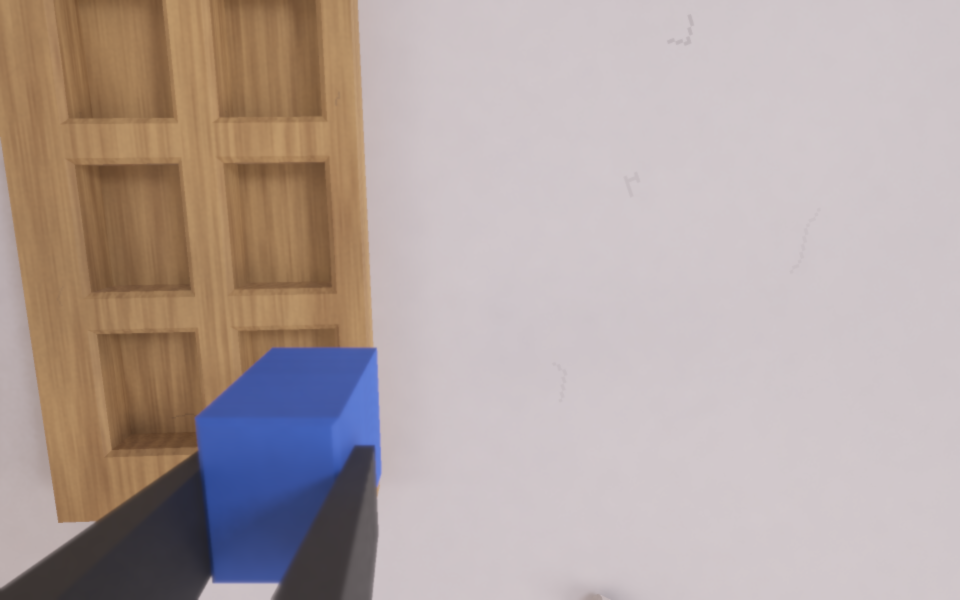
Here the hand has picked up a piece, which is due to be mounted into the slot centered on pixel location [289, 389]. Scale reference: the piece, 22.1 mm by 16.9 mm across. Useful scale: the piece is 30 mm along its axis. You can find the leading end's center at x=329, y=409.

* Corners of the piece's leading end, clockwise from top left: x=278, y=350, x=373, y=350, x=377, y=466, x=287, y=466
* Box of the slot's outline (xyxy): [235, 329, 339, 447]
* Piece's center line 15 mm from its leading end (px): x=305, y=450
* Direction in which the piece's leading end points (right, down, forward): [0.00, -0.22, 0.98]
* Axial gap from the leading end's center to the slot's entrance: 20.9 mm
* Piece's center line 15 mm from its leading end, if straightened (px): x=310, y=447
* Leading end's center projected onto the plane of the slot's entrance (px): x=348, y=372

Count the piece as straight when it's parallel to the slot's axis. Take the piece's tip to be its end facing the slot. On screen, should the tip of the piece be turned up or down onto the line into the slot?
down

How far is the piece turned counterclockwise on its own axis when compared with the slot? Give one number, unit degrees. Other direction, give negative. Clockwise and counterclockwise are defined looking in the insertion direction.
-1

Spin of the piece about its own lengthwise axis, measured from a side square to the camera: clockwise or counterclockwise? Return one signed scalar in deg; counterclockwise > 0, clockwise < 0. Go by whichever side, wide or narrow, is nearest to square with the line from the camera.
31

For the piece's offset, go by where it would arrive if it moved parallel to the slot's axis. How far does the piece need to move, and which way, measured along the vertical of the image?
3.4 mm toward the bottom

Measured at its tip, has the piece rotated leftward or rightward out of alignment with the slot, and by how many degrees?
Rightward, 3°

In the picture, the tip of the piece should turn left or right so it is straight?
left

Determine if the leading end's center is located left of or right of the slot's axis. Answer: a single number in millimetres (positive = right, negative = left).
11.8
